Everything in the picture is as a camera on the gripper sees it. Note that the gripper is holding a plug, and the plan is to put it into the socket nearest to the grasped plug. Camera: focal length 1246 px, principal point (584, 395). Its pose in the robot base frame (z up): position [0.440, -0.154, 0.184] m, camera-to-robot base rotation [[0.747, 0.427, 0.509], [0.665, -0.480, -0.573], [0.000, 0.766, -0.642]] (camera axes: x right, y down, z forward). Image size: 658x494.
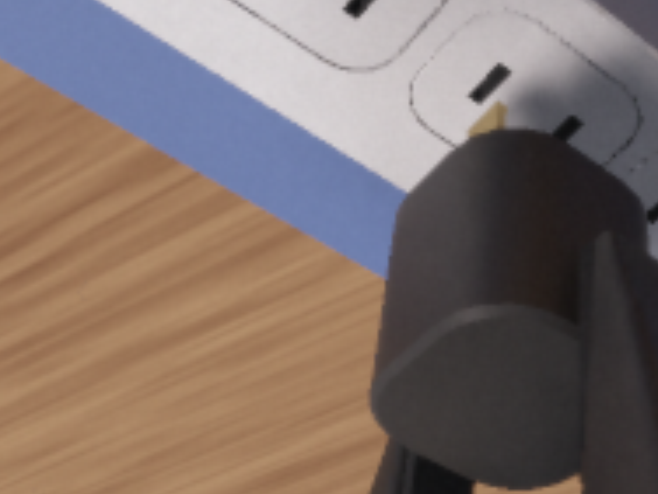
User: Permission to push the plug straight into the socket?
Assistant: Yes. It's lined up and straight, so guide it straight in.

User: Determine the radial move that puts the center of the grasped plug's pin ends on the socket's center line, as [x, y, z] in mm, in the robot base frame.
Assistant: [0.1, -0.2, 0.0]

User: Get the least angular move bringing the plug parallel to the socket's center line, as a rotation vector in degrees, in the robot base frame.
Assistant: [0, 0, 0]
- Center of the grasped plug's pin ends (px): (525, 142)
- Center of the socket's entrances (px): (526, 110)
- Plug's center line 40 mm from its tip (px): (514, 369)
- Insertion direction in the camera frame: [0.00, -0.77, 0.64]
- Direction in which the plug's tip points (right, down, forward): [0.00, -0.77, 0.64]
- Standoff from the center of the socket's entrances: 7 mm
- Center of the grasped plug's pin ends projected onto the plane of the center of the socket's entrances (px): (526, 108)
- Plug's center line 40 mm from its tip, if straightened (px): (514, 369)
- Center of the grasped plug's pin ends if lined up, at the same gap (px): (524, 143)
